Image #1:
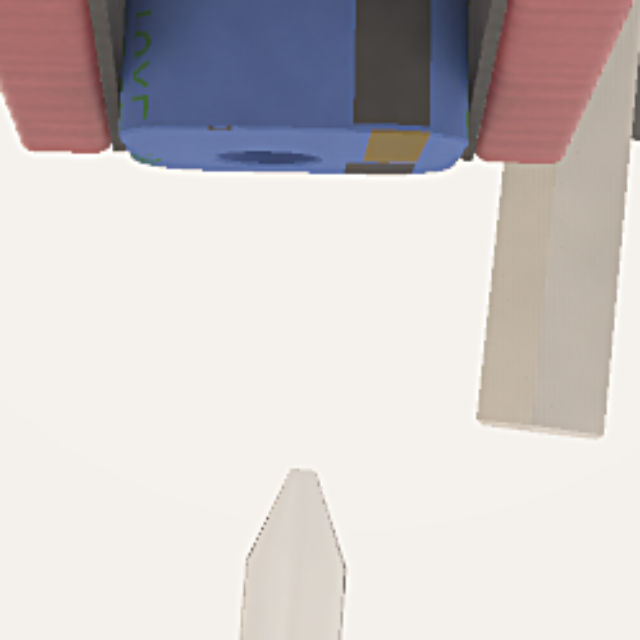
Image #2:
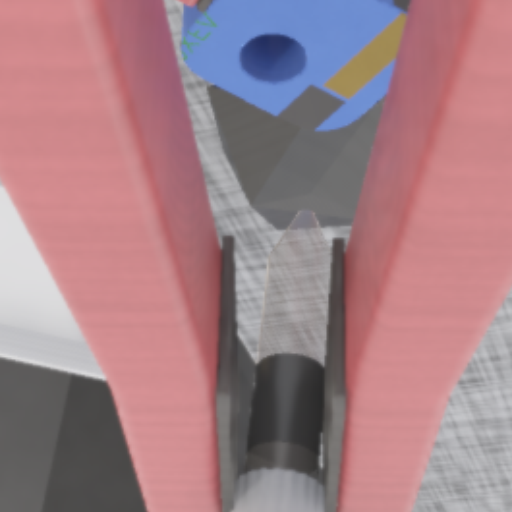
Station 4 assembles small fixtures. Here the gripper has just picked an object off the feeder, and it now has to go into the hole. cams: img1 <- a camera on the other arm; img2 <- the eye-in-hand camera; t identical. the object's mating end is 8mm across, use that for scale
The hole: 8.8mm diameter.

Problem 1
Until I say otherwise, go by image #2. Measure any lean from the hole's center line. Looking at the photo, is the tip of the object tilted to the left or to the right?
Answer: To the right.

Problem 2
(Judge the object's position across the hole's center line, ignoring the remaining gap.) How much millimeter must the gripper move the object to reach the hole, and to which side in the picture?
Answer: 4.4 mm to the left

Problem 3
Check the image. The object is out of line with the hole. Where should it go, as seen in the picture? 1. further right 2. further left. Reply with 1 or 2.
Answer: 2

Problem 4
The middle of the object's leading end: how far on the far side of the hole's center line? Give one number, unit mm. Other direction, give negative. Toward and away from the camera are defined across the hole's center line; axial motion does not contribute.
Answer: 0.0

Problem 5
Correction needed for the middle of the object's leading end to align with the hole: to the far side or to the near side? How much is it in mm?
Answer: 0.0 mm
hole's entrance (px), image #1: (267, 159)
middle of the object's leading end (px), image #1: (303, 470)
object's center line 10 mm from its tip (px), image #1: (293, 600)
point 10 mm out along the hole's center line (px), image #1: (263, 279)
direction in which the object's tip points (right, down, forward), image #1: [0.08, -0.98, 0.18]
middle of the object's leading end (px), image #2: (306, 214)
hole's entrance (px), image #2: (273, 59)
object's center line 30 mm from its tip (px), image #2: (285, 430)
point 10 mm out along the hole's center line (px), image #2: (271, 118)
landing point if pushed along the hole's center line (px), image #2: (307, 60)
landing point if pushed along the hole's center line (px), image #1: (310, 156)
